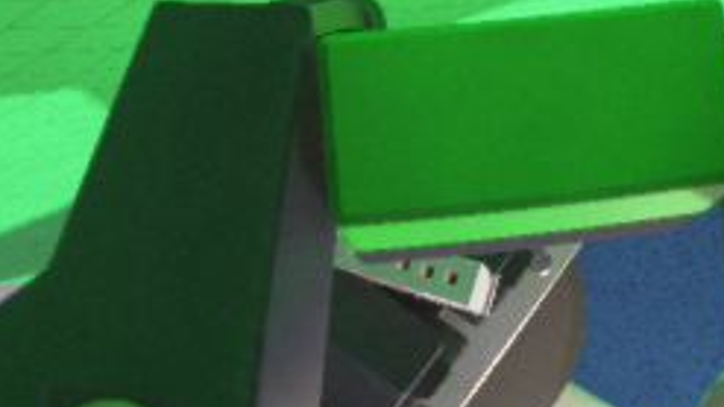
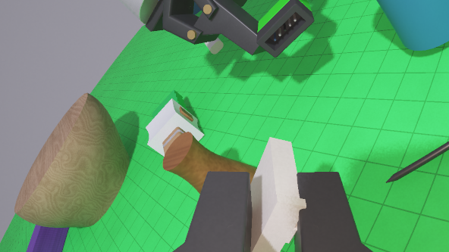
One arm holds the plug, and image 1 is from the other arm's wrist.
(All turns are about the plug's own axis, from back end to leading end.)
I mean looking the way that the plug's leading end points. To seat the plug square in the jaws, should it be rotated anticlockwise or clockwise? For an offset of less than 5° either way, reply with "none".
anticlockwise
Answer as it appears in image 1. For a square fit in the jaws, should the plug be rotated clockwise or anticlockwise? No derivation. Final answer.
clockwise
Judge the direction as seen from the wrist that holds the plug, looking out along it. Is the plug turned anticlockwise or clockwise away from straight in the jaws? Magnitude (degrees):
clockwise, 19°
